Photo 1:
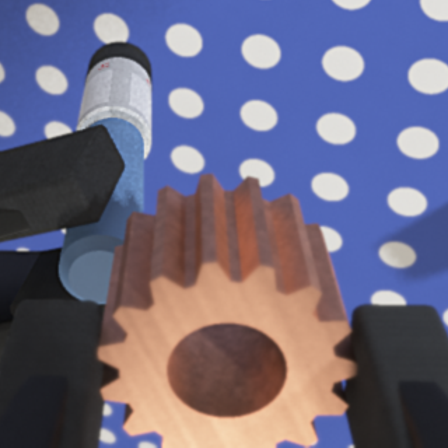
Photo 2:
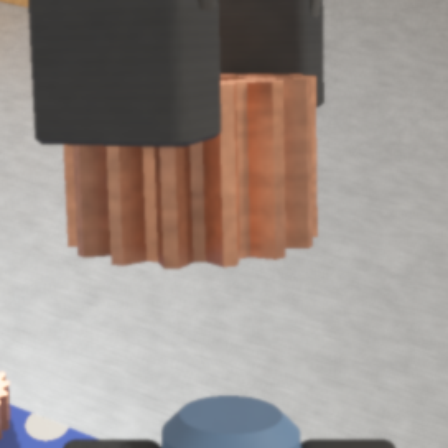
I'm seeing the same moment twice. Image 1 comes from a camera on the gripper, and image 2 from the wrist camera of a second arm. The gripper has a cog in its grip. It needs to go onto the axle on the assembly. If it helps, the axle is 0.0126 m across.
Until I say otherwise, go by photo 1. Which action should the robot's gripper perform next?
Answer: Tilt the cog's rear end 3 degrees right, pivoting on its leading end. Move the cog 16.7 mm left and 10.8 mm to the far side. Then push it straight on.
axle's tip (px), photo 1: (99, 277)
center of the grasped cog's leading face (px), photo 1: (220, 267)
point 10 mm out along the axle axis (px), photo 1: (95, 324)
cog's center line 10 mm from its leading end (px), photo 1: (224, 321)
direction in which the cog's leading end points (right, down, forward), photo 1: [0.02, -0.34, 0.94]
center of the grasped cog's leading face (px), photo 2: (192, 237)
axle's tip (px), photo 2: (230, 413)
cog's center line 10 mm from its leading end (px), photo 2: (189, 148)
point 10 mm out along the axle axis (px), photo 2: (231, 304)
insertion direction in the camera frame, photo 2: [0.00, 1.00, 0.07]
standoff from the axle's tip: 12.6 mm
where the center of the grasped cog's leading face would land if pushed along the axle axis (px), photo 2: (192, 348)
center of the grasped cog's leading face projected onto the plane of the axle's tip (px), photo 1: (213, 212)
